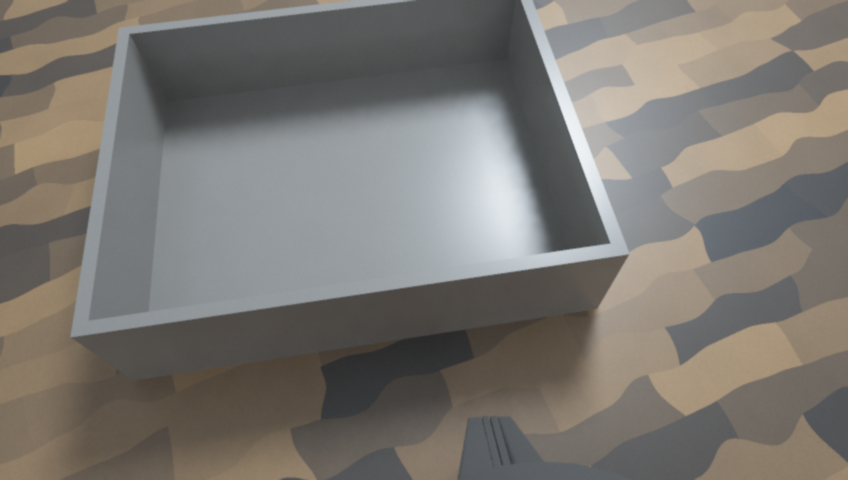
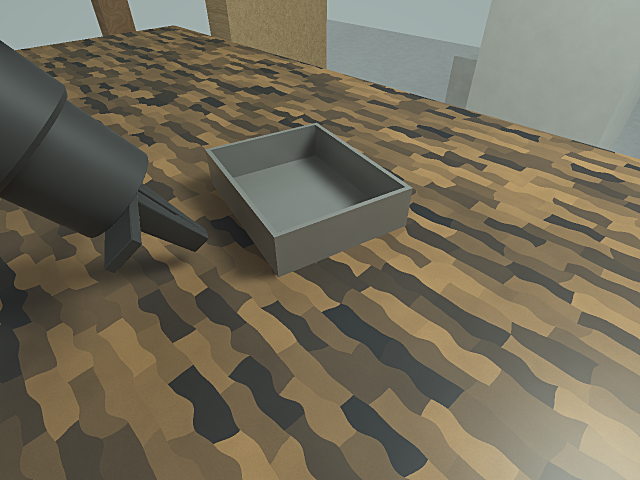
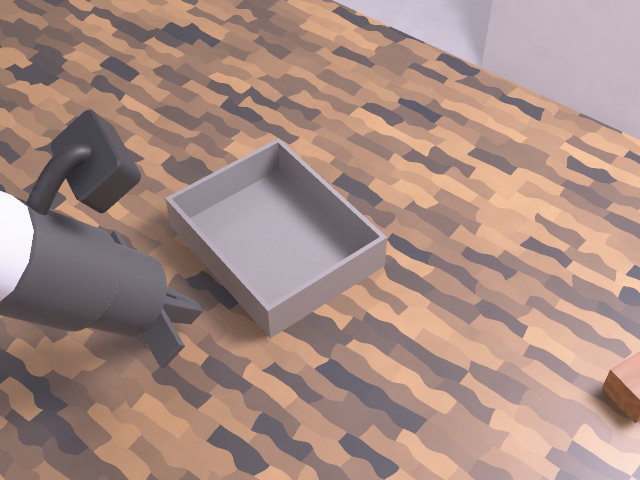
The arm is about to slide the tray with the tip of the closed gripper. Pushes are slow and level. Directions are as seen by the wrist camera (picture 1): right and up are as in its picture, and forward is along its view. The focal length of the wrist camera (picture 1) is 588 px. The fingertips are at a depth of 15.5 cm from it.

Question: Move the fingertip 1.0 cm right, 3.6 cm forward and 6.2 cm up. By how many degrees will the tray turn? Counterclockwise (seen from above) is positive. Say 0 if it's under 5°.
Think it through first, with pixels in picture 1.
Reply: The push goes from [489, 442] to [506, 212].
In picture 1, it goes mostly up.
The center of mass is at [349, 173]. Projected to the push's height, it's at [347, 163].
The push's line passes right of the center of mass.
Pushing up, right of the center of mass, turns it counterclockwise.
Answer: 18
